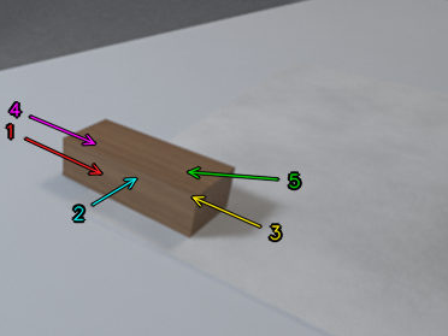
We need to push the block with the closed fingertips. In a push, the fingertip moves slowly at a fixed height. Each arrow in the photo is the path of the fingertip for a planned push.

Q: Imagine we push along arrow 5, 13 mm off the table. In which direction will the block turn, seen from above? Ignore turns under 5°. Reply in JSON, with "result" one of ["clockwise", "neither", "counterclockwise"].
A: {"result": "clockwise"}
